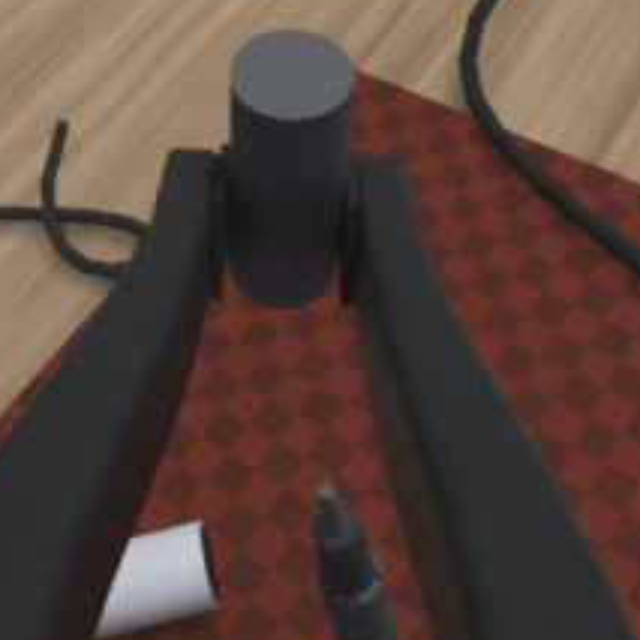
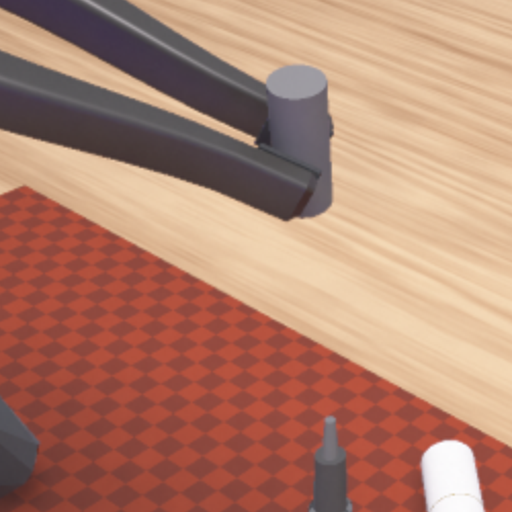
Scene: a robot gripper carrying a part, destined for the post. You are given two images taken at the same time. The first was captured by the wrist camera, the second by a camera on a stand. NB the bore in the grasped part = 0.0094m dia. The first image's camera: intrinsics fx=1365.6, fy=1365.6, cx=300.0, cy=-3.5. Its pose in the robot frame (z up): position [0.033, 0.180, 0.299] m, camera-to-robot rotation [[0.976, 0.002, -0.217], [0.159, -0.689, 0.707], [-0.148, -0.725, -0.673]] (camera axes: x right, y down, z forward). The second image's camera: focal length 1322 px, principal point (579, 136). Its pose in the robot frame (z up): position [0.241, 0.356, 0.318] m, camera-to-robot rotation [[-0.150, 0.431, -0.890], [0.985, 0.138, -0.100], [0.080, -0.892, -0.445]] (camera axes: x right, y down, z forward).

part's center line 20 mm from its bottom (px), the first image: (288, 152)
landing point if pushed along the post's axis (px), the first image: (350, 520)
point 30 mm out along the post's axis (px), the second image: (329, 317)
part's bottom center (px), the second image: (304, 201)

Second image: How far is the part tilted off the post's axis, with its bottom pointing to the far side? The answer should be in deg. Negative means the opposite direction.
10
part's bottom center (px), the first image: (282, 265)
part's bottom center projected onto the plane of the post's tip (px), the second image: (307, 427)

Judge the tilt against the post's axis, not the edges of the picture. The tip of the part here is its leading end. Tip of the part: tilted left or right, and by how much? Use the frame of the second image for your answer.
Right by 2°

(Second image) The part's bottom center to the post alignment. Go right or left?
right

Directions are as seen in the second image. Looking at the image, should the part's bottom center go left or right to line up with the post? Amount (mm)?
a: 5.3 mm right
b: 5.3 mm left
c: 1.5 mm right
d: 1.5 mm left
a
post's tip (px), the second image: (330, 419)

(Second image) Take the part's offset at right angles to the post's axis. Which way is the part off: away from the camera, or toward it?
toward

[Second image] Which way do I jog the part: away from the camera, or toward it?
away
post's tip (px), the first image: (326, 490)
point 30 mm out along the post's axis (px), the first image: (295, 383)

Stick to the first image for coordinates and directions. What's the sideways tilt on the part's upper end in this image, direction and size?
Right, 10°

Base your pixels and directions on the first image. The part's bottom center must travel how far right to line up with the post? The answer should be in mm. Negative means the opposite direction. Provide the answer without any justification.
-2.3
